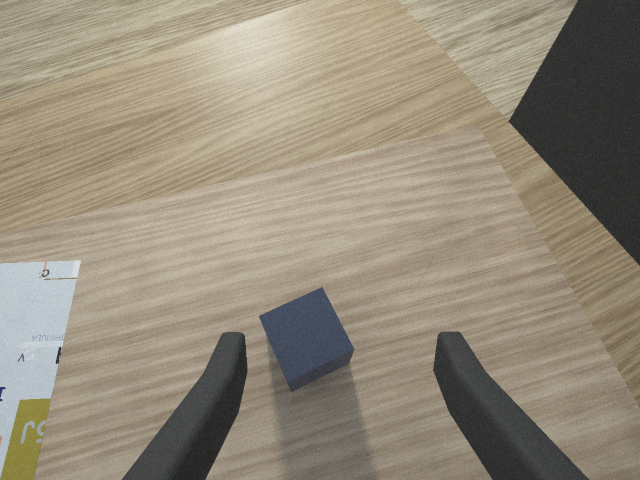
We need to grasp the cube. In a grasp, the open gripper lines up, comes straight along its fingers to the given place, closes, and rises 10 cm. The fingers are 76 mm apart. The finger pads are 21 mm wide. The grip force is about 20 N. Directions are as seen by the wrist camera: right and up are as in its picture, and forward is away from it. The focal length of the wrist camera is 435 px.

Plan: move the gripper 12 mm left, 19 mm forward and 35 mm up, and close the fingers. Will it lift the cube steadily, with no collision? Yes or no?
No
